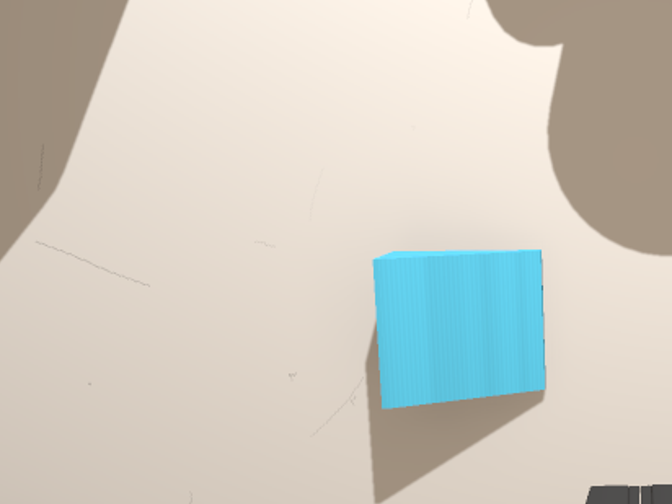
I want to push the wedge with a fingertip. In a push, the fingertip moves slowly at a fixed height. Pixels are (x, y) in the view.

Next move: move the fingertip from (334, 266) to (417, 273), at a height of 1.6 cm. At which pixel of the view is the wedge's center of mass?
(446, 325)

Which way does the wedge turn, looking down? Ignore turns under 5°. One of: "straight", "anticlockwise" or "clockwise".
clockwise
